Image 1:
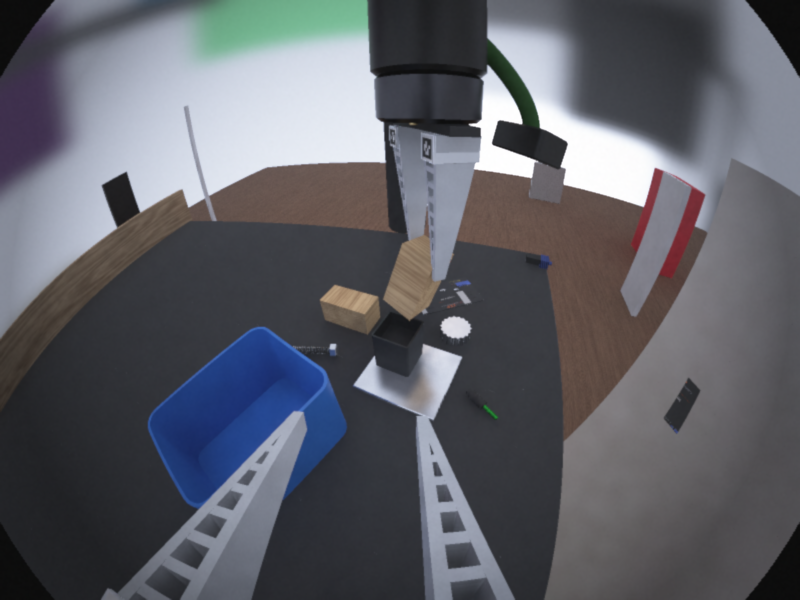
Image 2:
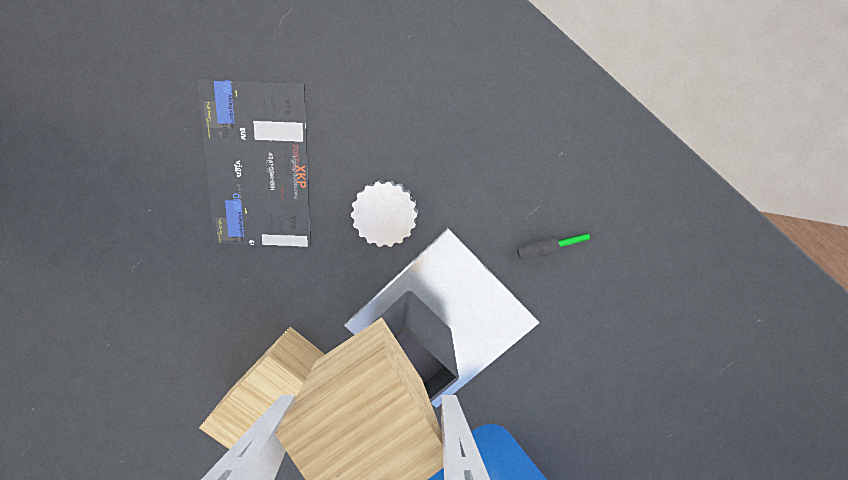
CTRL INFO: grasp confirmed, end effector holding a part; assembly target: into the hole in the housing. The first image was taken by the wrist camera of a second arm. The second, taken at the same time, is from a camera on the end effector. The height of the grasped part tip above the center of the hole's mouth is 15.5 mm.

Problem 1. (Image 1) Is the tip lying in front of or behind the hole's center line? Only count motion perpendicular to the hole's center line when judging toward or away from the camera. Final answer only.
behind
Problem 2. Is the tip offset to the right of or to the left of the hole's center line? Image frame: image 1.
right
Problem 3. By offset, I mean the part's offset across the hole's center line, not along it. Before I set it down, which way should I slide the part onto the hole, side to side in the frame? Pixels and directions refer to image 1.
Left
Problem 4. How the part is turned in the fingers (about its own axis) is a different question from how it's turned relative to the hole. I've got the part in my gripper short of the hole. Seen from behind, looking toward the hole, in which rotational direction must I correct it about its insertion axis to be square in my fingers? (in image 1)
Clockwise
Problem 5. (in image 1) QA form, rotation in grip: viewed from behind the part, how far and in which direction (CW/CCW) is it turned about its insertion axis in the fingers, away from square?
32.7° CCW
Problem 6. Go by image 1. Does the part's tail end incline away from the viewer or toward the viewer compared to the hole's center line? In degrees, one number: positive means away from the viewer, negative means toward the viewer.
-2.2
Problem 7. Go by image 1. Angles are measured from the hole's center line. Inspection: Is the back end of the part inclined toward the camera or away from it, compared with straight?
The back end is inclined 2.2° toward the camera.
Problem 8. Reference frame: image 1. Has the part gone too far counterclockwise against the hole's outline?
No
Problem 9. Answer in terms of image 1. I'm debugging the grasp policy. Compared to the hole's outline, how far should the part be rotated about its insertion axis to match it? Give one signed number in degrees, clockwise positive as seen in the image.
-12.5°
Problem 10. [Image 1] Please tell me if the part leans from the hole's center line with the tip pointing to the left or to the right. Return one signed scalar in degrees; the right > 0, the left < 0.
-17.9
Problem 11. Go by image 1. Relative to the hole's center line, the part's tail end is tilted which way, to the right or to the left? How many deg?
right, 17.9°
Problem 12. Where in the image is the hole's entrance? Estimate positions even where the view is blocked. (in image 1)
(398, 328)
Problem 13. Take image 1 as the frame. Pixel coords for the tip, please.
(406, 302)
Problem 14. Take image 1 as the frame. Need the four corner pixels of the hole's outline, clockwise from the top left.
(390, 311), (422, 321), (406, 346), (372, 334)
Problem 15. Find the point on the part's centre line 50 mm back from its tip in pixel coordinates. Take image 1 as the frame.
(424, 259)
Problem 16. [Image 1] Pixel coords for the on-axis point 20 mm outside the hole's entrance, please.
(397, 312)
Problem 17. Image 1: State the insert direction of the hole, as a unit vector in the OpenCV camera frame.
[0.03, 0.77, 0.64]
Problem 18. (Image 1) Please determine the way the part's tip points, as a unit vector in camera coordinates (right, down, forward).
[-0.28, 0.72, 0.64]
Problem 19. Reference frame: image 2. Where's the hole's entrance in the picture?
(405, 376)
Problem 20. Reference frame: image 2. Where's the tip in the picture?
(369, 370)
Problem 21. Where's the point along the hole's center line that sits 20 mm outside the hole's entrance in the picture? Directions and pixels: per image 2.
(403, 405)
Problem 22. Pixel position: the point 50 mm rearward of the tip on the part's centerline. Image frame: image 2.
(367, 426)
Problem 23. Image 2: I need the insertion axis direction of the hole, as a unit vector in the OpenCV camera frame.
[0.00, -0.24, 0.97]
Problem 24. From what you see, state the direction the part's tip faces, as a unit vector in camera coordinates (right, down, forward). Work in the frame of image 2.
[-0.14, 0.04, 0.99]
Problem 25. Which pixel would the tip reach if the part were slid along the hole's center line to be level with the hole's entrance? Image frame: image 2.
(374, 350)
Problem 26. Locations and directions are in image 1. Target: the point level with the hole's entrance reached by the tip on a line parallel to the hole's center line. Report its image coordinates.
(406, 314)
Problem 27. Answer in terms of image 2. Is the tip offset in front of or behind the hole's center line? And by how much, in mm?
in front, 11.3 mm
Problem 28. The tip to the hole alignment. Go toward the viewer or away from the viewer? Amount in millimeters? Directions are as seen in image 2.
away, 11.3 mm
